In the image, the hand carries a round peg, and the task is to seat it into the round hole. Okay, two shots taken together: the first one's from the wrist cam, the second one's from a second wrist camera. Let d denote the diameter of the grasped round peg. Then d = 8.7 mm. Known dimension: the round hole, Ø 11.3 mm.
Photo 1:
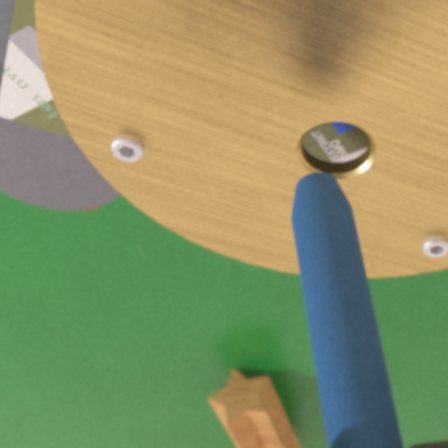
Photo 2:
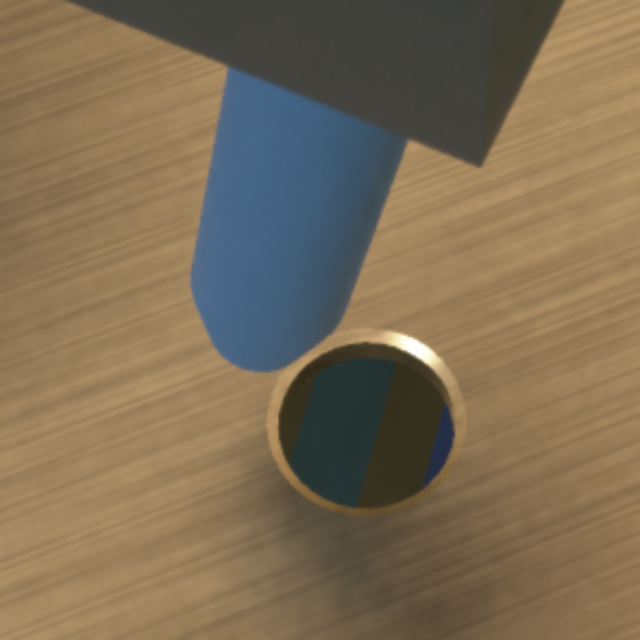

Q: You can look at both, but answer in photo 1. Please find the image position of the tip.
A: (316, 185)

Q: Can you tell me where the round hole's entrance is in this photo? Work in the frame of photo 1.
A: (336, 151)

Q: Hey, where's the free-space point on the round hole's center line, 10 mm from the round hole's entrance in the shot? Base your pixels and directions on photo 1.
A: (336, 198)

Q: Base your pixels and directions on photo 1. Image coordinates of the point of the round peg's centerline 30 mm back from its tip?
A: (352, 378)

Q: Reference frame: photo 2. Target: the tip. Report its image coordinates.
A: (259, 324)

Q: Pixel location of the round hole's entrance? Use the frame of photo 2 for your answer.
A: (366, 420)

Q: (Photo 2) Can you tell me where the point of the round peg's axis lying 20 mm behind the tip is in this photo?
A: (309, 142)

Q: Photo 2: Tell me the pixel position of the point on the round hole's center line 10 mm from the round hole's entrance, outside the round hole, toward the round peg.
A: (361, 360)

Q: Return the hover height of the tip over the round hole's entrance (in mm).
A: 12 mm

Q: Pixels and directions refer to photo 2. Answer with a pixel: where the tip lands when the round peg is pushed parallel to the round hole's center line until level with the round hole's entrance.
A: (275, 400)

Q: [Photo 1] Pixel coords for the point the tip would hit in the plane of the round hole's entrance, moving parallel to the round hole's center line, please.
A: (317, 126)

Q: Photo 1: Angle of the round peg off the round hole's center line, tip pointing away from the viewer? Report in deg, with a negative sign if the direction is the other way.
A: -6.5

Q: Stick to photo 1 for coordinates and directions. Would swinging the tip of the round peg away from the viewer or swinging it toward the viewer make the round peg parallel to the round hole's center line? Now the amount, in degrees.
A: Away, 6.5°

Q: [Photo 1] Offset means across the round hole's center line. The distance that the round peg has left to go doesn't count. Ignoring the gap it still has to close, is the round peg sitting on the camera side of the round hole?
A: Yes

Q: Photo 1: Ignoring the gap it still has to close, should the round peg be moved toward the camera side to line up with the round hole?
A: No

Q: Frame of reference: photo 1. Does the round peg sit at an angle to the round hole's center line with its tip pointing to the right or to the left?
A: Left

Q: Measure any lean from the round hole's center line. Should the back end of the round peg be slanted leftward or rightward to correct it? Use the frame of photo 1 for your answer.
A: It should be slanted leftward.
